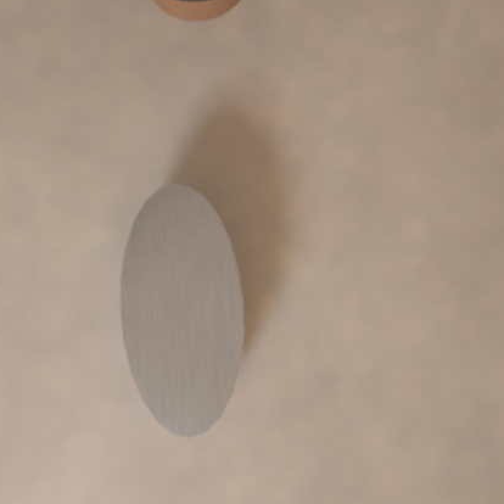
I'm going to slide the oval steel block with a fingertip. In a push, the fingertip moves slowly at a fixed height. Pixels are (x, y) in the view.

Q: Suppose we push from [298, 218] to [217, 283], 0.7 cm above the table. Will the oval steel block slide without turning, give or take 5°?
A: Yes
